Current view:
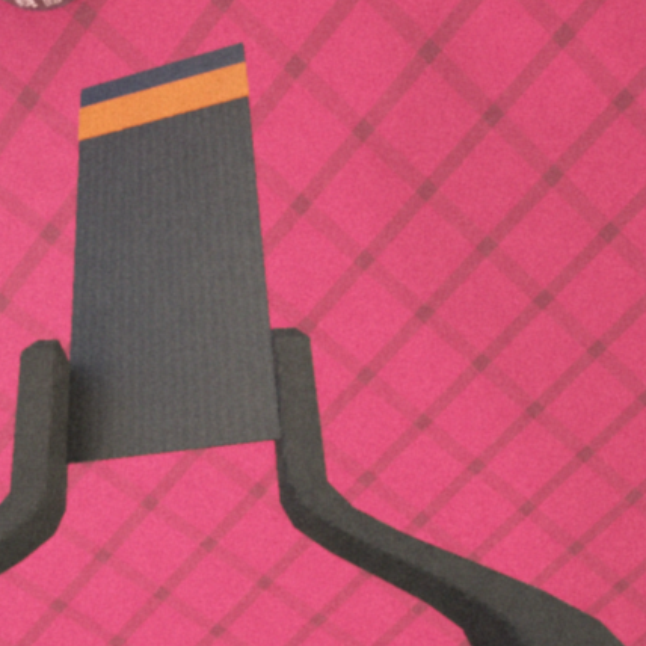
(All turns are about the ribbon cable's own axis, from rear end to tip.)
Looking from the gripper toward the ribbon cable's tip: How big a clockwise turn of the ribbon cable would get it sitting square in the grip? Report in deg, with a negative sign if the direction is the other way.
+14
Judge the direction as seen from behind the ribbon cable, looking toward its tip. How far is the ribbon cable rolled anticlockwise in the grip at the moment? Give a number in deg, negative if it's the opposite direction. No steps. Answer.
+14
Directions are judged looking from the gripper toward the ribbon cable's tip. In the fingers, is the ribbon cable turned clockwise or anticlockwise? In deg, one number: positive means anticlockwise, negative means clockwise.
+14
